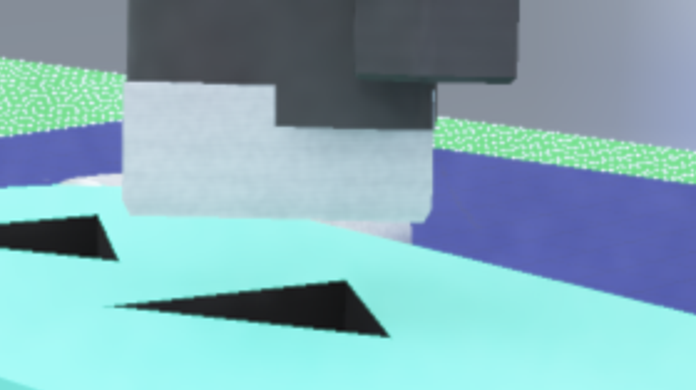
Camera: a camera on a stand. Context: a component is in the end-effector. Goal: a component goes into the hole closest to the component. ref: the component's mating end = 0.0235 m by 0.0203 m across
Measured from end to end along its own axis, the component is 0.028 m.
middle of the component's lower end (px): (276, 214)
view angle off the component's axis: 87°
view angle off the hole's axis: 79°
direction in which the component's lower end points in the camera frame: [-0.03, 0.98, 0.18]

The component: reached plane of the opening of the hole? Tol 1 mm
no
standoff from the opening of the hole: 0.79 cm
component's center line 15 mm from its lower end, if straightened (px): (281, 20)
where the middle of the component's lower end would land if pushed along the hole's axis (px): (274, 315)

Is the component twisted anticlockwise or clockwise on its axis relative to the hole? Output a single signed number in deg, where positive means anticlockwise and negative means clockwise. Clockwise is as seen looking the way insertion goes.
23

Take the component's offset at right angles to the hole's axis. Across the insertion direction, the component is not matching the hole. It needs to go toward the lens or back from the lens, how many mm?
Back from the lens, 3.4 mm.

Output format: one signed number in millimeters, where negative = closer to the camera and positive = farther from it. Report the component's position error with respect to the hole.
-3.4

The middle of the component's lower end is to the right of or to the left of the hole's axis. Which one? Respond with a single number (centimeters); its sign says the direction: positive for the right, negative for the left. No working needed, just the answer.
-0.05

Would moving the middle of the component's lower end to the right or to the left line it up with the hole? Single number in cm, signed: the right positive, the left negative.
0.05

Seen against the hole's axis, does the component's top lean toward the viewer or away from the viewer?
away

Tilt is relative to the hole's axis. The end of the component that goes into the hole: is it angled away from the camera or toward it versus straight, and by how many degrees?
Toward the camera, 6°
